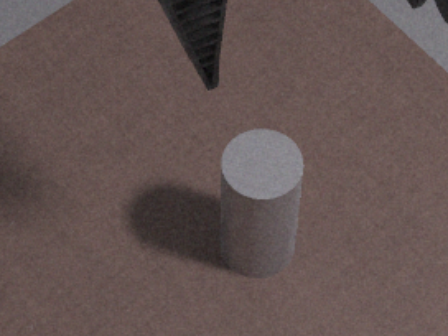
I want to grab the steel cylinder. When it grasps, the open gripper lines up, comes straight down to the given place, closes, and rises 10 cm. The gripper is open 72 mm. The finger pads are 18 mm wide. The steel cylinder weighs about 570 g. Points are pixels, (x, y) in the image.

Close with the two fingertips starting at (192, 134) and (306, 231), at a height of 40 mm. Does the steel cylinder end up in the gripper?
Yes.
